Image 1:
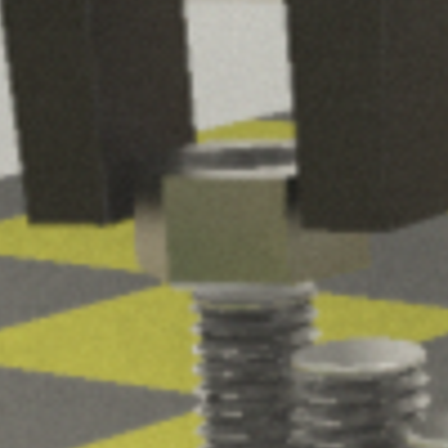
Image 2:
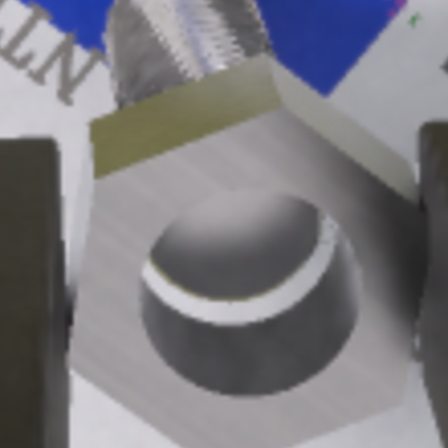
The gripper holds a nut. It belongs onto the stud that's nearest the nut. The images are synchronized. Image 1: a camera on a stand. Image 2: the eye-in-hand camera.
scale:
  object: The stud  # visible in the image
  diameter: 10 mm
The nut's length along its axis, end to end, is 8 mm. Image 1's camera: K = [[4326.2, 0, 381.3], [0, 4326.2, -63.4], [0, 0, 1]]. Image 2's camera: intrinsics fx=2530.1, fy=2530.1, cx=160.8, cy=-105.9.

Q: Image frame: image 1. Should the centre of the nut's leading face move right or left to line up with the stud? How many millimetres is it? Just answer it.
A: 0.0 mm
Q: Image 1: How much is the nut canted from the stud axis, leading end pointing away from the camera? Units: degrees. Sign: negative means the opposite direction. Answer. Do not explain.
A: 0
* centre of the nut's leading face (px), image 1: [253, 267]
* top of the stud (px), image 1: [253, 288]
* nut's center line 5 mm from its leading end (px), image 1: [249, 203]
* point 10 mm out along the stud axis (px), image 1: [247, 160]
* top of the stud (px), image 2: [230, 215]
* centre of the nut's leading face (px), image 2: [233, 226]
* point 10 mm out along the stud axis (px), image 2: [251, 293]
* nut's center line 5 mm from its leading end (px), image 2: [243, 265]
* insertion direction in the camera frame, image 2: [-0.07, -0.24, 0.97]
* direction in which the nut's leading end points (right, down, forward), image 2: [-0.07, -0.24, 0.97]
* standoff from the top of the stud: 1.7 mm
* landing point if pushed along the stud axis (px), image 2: [230, 214]
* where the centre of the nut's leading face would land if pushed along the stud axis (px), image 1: [254, 288]
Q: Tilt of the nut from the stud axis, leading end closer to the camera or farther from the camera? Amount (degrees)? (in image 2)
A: 0 deg
